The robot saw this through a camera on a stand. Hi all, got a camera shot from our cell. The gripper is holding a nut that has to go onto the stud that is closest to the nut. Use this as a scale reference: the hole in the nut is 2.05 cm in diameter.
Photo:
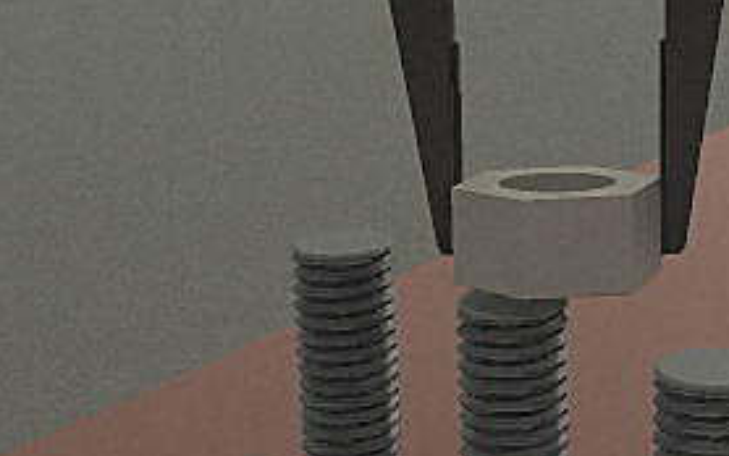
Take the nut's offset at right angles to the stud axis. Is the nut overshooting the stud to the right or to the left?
right

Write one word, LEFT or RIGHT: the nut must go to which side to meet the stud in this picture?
LEFT

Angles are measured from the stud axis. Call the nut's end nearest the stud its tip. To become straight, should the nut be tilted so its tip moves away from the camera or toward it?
It should be tilted so its tip moves away from the camera.

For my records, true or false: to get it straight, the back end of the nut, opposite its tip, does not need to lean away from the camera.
True

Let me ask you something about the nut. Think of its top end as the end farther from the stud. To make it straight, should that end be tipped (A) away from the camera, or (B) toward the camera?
B
